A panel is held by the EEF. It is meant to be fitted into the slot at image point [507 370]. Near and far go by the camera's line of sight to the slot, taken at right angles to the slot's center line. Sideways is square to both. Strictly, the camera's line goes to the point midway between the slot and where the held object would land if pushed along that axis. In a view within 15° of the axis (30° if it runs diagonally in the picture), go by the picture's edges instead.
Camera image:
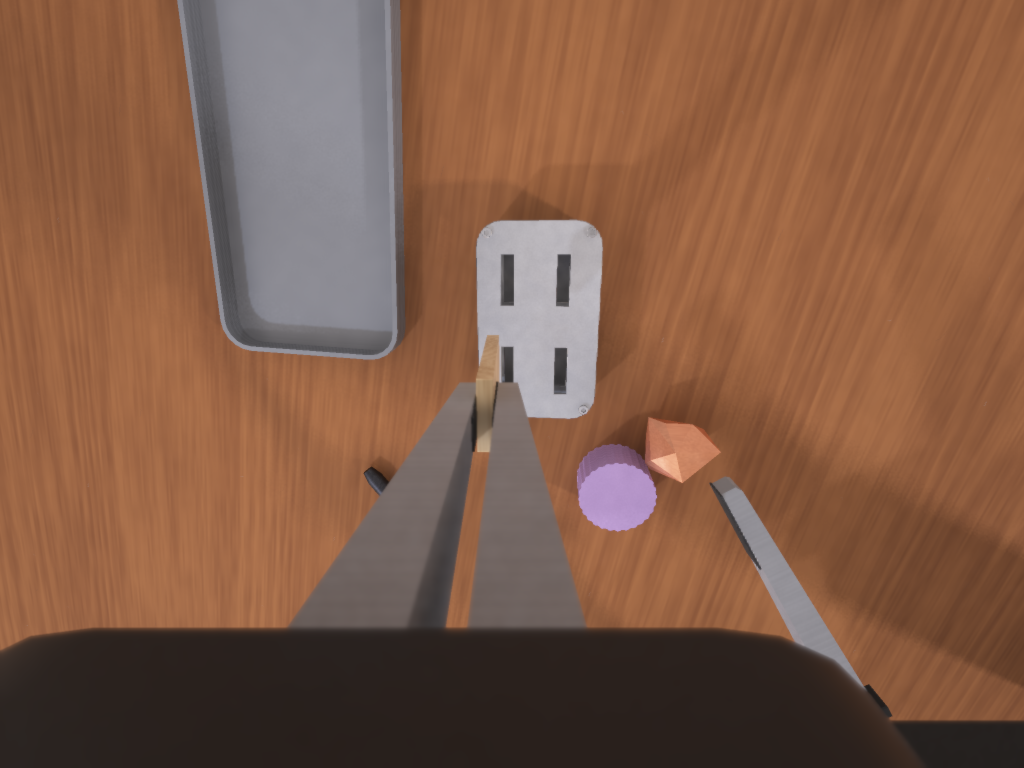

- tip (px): (493, 361)
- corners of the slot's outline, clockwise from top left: (501, 346), (513, 347), (513, 392), (501, 392)
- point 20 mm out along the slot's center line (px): (503, 381)
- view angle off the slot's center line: 17°
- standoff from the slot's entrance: 37.9 mm
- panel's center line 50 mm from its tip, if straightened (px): (472, 401)
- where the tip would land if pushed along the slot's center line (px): (503, 342)
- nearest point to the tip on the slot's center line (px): (498, 393)

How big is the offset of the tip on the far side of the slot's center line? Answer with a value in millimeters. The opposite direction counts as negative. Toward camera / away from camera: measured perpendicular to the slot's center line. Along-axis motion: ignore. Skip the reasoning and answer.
-12.1

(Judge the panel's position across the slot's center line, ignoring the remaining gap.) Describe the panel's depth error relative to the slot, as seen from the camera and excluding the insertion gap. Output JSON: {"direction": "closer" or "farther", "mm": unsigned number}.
{"direction": "closer", "mm": 12.1}

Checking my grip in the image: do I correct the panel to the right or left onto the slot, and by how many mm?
Right, 7.4 mm

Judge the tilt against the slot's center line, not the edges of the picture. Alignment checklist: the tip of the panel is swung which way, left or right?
left
